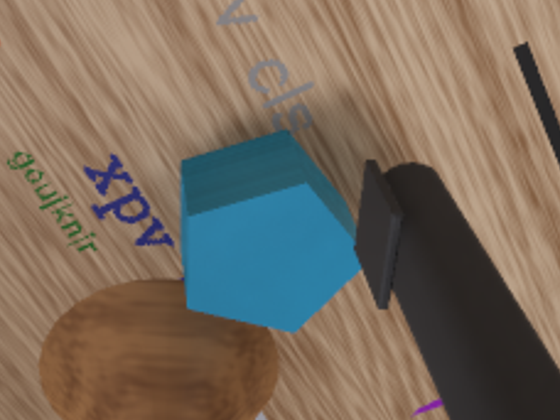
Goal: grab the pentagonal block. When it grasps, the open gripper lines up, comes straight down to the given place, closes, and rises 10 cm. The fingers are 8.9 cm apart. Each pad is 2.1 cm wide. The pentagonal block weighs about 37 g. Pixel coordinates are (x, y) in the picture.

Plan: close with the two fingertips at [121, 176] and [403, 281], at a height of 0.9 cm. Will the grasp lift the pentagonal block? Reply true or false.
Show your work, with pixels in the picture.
Way in: clear.
The fingers overlap it by 1.7 cm from their tips.
Width at the pads: 4.8 cm
Once gripped, the pads press on it about 5° from head-on.
Weight: about 37 g
Center of mass: [261, 231], 0.2 cm horizontally from the middle of where it's gripped
The pads can hold that.
Answer: true
